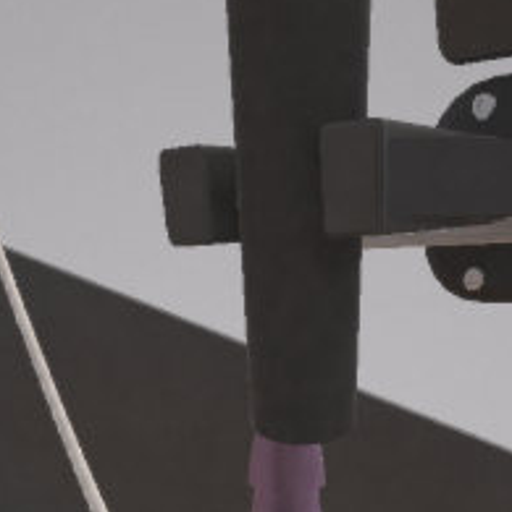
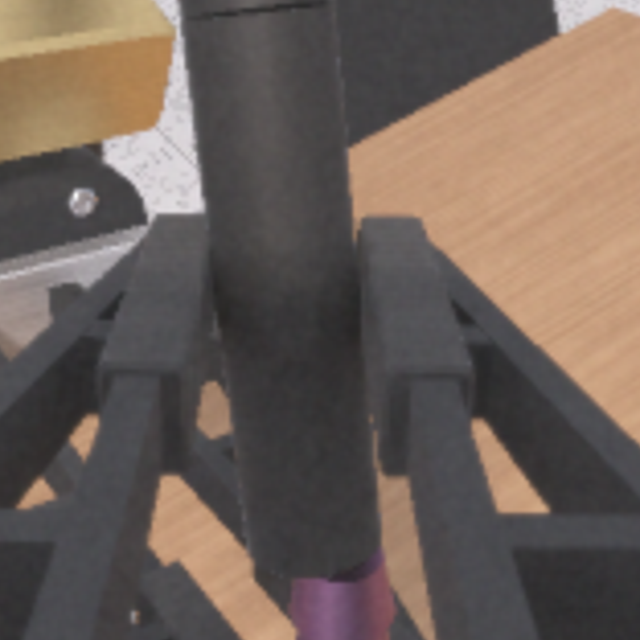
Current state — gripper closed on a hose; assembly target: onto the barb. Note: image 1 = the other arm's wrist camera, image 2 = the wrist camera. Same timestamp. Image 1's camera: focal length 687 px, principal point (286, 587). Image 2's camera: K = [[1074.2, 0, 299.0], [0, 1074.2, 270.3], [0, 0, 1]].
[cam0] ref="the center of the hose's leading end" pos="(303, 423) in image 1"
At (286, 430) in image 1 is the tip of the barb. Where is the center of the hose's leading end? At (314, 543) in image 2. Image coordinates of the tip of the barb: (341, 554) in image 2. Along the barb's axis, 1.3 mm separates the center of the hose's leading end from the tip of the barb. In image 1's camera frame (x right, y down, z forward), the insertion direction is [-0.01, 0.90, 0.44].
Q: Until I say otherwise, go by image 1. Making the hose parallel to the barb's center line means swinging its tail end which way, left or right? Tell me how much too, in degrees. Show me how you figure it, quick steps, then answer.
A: Leading end at (303, 423)
30 mm back along its center line: (300, 153)
If it were straight, that would be at (307, 154)
The difference has a component of 8.0 px left
At about 9.29 px/mm, that's 8.0 / 9.29 = 0.9 mm
Its tail end leans asin(0.9 / 30) = 2° that way, so its leading end points right
Answer: right, 2 deg
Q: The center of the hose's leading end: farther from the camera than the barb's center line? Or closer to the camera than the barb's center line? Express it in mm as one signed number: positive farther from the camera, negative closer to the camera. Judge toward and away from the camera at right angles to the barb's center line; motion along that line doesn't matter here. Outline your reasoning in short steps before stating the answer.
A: Image 1: leading end at (303, 423), barb at (286, 430)
Image 2: leading end at (314, 543), barb at (341, 554)
Let g be the gap along the axis, d the offset away from image 1's camera, and s the offset to the right in image 1
s ≈ 2.2 mm
In image 1 it looks 0.9 mm out along the axis: 0.97 g + 0.23 d = 0.9
In image 2 it looks 1.1 mm out along the axis: 0.77 g - 0.53 d - 0.36 s = 1.1
Solving: g = 1.3 mm, d = -1.7 mm
Answer: -1.7
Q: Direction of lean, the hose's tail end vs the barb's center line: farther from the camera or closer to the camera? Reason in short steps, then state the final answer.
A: If it were straight, the hose would be seen about 77° from end-on
It's seen about 66° from end-on
Its tail end leans 77 - 66 = 11° closer to the camera, so its leading end points farther from the camera
Answer: closer
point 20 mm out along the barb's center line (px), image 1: (287, 266)
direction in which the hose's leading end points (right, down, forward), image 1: [0.03, 0.80, 0.60]
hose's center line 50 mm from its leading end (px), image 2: (259, 31)
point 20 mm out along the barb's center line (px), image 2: (340, 381)
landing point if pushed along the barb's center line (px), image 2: (314, 553)
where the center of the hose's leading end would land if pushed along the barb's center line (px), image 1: (303, 433)
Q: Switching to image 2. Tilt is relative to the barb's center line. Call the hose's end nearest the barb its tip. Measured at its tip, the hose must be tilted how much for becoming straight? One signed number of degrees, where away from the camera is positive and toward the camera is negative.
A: +10°
